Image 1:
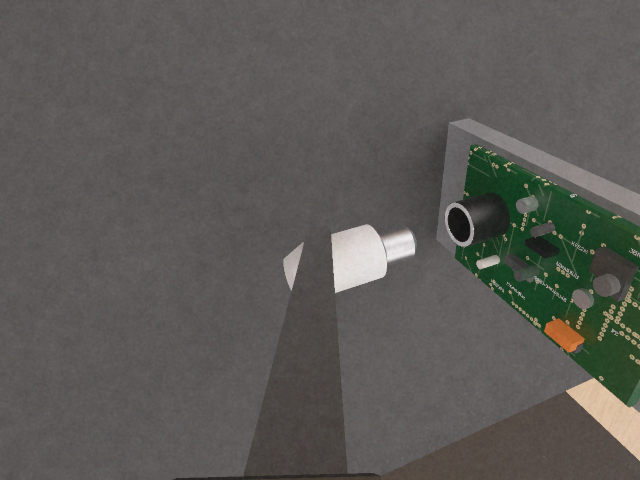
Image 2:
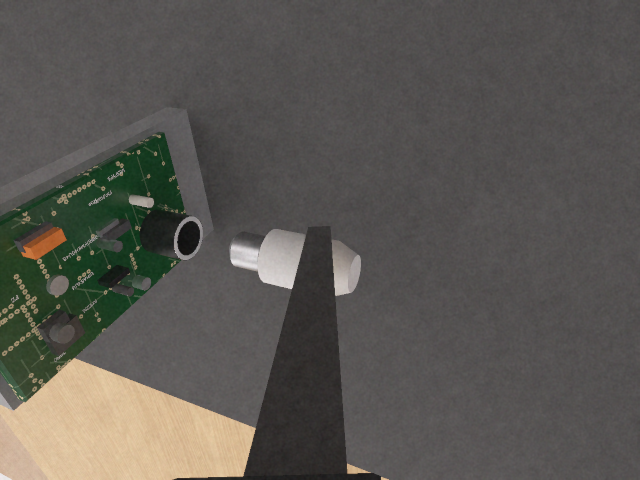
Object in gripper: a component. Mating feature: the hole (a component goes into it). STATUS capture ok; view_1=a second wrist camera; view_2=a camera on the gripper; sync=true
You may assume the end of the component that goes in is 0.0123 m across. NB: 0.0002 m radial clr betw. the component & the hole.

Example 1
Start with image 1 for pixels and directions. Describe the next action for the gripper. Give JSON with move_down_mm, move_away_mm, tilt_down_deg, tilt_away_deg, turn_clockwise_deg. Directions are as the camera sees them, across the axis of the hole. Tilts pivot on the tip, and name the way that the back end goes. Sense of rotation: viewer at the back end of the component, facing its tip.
{"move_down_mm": -0.2, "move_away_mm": -0.1, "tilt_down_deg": 0, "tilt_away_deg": 0, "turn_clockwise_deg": 0}
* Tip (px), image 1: (409, 239)
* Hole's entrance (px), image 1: (458, 224)
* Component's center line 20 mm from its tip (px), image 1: (356, 256)
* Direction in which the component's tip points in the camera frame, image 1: [0.92, -0.26, 0.29]
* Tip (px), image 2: (236, 248)
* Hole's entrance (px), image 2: (189, 238)
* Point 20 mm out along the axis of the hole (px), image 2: (236, 248)
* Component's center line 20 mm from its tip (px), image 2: (288, 259)
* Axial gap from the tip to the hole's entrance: 19.9 mm
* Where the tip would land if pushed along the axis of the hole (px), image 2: (188, 237)
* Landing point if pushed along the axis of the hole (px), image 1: (458, 225)
